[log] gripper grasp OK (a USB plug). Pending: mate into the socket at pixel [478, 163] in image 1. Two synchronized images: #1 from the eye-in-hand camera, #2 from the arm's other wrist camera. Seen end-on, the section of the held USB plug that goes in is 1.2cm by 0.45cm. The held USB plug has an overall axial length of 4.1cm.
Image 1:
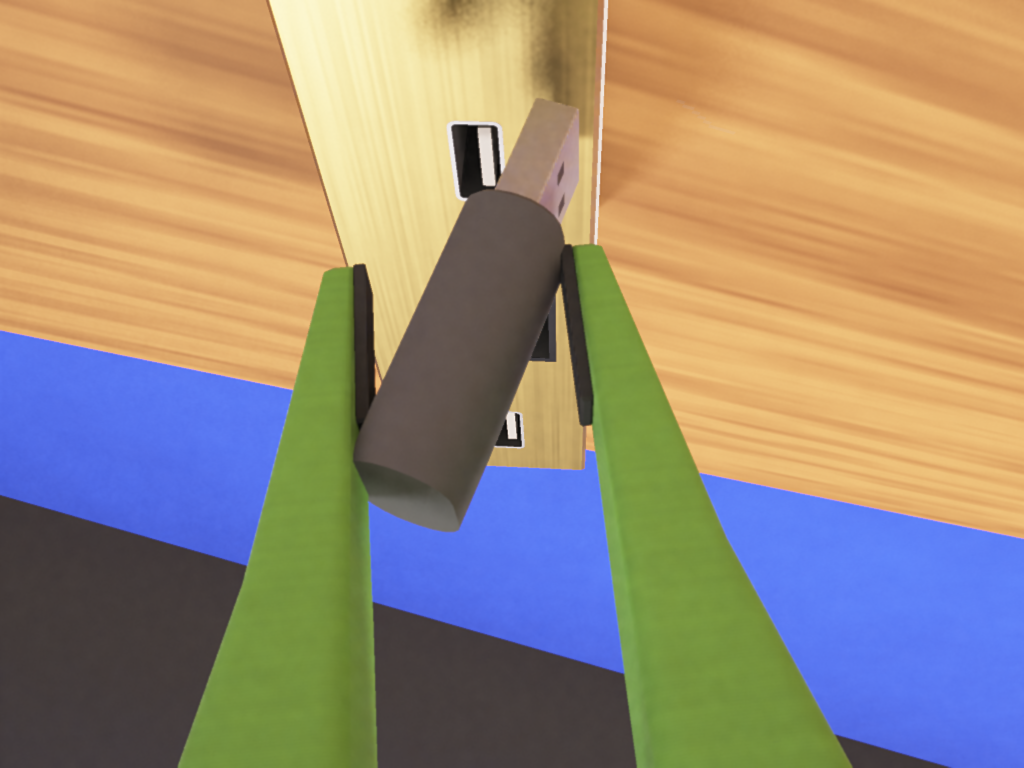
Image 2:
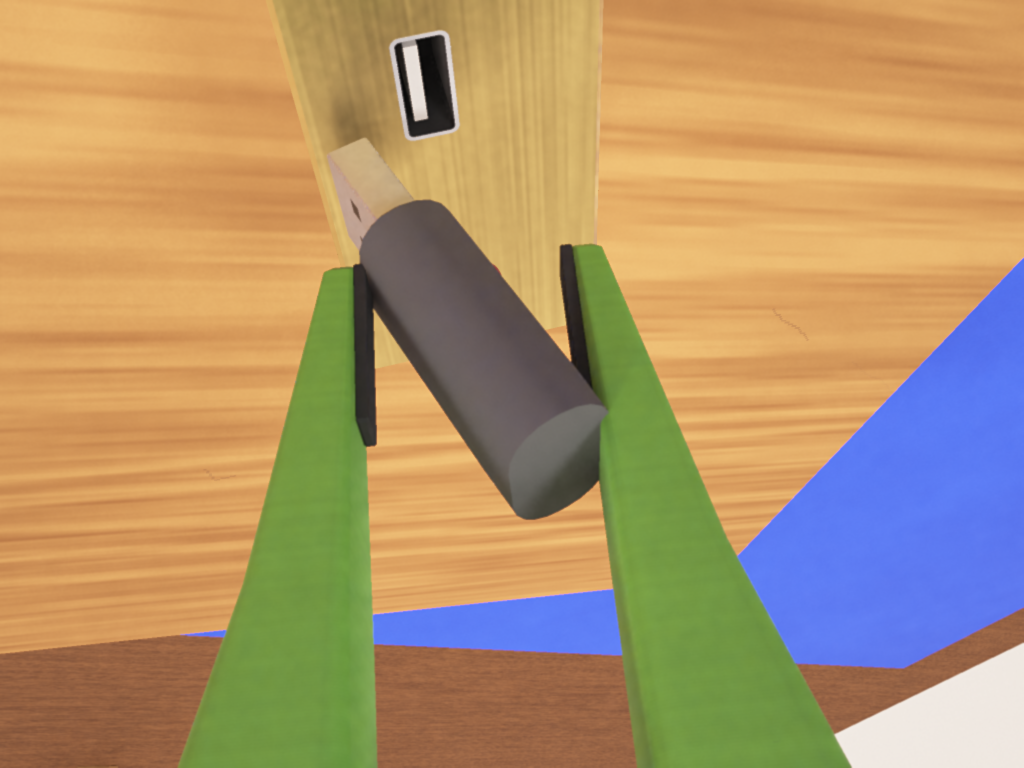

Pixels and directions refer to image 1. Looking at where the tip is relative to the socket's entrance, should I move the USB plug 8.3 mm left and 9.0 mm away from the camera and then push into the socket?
No. Swing the USB plug's back end 16° right and 6° toward the camera, pivoting on its tip. Then make that move, and slide it straight in.
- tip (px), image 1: (558, 139)
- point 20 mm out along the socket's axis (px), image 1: (461, 316)
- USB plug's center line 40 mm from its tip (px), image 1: (406, 491)
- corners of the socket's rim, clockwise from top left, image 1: (450, 123), (497, 124), (503, 199), (460, 198)
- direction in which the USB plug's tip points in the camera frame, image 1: [0.35, -0.86, 0.38]
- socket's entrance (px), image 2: (426, 88)
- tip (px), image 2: (356, 187)
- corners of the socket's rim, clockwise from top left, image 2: (393, 43), (444, 33), (455, 128), (409, 138)
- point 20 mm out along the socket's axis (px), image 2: (469, 234)
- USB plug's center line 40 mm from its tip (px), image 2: (557, 459)
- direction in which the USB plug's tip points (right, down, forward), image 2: [-0.50, -0.67, 0.54]
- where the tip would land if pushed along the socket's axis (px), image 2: (351, 164)
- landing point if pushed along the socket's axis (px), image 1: (560, 113)
